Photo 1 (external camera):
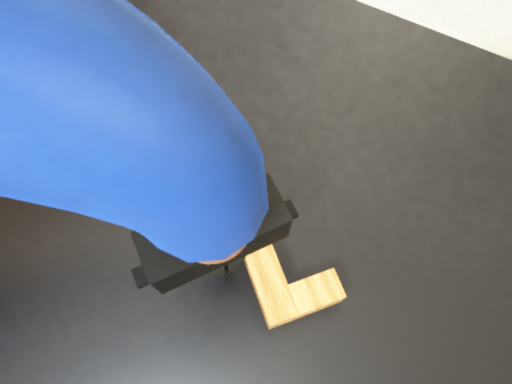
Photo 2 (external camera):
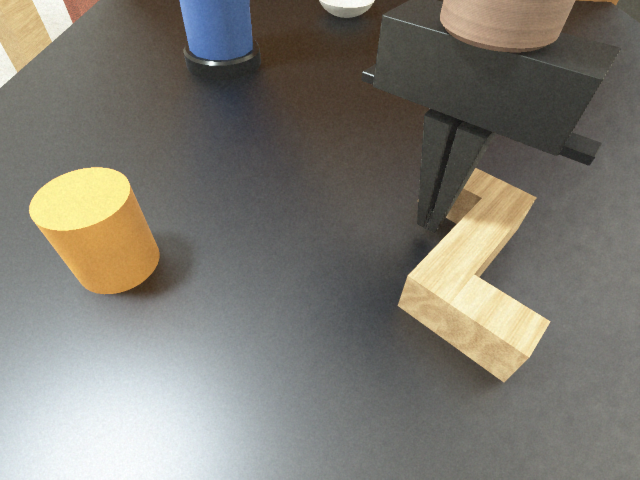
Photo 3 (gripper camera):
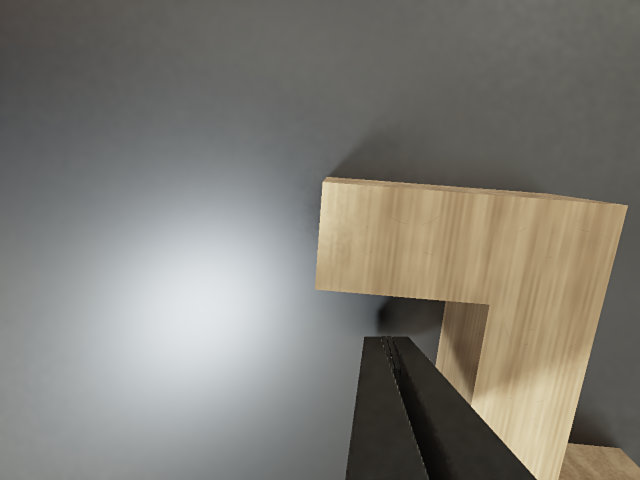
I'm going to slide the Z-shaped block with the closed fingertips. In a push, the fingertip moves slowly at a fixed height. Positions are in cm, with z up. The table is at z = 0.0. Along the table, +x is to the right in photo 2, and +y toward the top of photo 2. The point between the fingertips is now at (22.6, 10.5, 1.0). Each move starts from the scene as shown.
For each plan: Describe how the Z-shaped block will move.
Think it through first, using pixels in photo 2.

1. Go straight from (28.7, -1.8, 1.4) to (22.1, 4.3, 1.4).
Center of mass: (470, 249)
Path: (585, 390) to (440, 293)
Looking along the push, its line passes 4.4 cm left of the center of mass.
Pushing on the left turns it clockwise.
Answer: It slides, and turns clockwise by about 25° (seen from above).

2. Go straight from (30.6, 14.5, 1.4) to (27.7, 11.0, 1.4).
Center of mass: (470, 249)
Path: (518, 188) to (496, 218)
Looking along the push, its line passes 0.1 cm left of the center of mass.
That leaves almost no lever to turn it.
Answer: It slides along with almost no turn.

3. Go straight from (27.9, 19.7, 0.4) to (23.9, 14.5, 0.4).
Center of mass: (470, 249)
Path: (466, 158) to (434, 195)
Looking along the push, its line passes 4.9 cm right of the center of mass.
Pushing on the right turns it counterclockwise.
Answer: It slides, and turns counterclockwise by about 10° (seen from above).

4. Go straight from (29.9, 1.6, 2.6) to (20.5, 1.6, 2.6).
Center of mass: (470, 249)
Path: (590, 321) to (427, 319)
Looking along the push, its line passes 6.1 cm left of the center of mass.
Pushing on the left turns it clockwise.
Answer: It slides, and turns clockwise by about 35° (seen from above).

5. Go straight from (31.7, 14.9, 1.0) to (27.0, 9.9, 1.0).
Center of mass: (470, 249)
Path: (527, 188) to (490, 232)
Looking along the push, its line passes 0.2 cm left of the center of mass.
That leaves almost no lever to turn it.
Answer: It slides along with almost no turn.

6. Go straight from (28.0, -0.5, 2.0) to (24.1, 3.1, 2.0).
Center of mass: (470, 249)
Path: (568, 362) to (478, 304)
Looking along the push, its line passes 3.9 cm left of the center of mass.
Pushing on the left turns it clockwise.
Answer: It slides, and turns clockwise by about 15° (seen from above).
